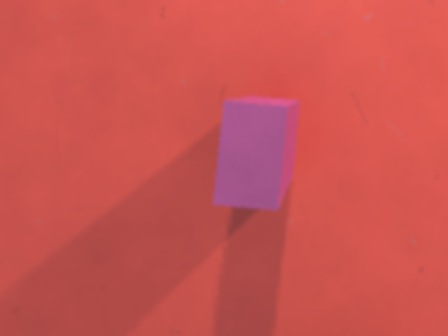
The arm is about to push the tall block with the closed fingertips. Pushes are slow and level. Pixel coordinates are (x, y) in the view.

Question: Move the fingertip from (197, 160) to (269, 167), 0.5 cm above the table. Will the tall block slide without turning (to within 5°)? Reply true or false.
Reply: false
